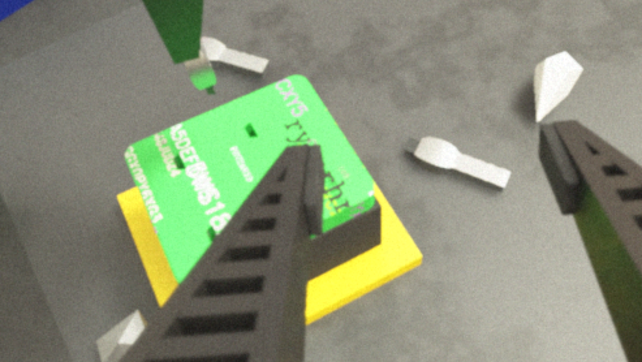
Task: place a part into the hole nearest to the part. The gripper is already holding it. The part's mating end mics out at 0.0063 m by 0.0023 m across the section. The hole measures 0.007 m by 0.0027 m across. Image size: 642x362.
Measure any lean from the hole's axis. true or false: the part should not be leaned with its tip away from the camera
false

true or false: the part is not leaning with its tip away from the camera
true

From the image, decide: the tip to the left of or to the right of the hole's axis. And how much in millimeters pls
8 mm left

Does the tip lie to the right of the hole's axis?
No

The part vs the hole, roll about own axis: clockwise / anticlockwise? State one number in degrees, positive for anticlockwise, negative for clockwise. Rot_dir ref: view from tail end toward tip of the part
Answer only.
-7

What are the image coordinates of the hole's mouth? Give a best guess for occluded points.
x=250, y=130

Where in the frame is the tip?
x=210, y=88

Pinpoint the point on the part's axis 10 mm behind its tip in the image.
x=199, y=66

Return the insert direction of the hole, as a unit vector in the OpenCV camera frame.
[0.03, 0.56, 0.83]

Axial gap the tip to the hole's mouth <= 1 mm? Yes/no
No

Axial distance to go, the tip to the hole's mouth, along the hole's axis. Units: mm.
24 mm

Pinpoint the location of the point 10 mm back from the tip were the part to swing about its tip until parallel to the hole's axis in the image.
x=203, y=67

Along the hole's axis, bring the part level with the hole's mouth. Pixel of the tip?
x=225, y=133
